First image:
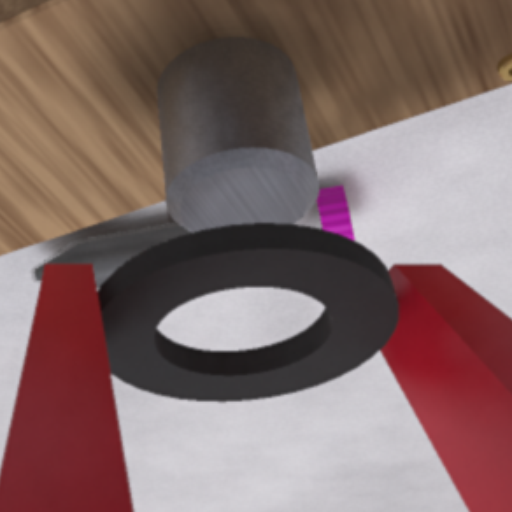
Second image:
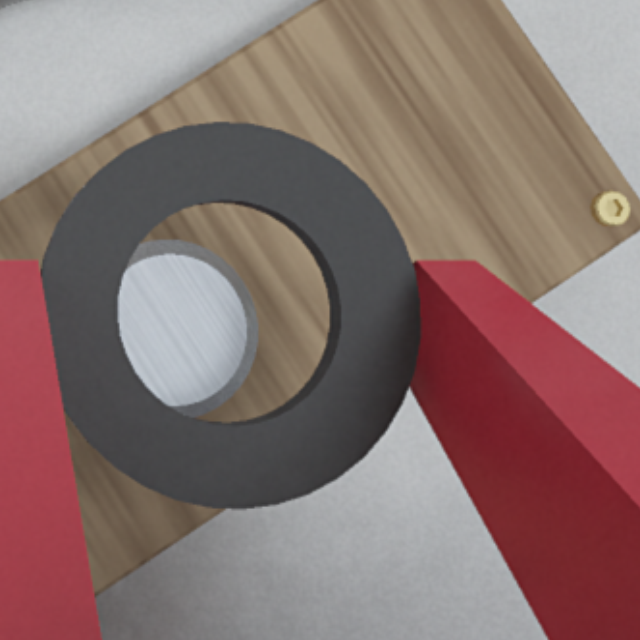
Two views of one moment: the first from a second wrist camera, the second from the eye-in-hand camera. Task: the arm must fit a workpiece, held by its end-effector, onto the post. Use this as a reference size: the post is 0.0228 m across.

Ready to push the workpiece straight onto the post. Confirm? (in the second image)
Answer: Not yet. Move the workpiece 2 mm to the left and 2 mm toward the bottom of the picture. Then push it straight on.
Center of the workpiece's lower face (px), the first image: (238, 308)
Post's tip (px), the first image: (243, 207)
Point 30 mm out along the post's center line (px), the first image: (269, 390)
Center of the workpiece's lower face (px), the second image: (221, 311)
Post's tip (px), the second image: (172, 329)
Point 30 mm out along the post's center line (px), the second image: (233, 335)
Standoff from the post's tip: 16 mm
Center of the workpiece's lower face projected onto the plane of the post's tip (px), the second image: (189, 310)
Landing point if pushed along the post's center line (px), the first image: (226, 215)

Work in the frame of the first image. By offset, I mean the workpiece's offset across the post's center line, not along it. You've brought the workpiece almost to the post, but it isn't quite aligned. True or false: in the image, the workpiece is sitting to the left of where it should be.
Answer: True

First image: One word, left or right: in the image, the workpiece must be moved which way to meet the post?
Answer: right

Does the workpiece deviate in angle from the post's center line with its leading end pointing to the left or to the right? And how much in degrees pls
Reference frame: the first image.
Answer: 1° left
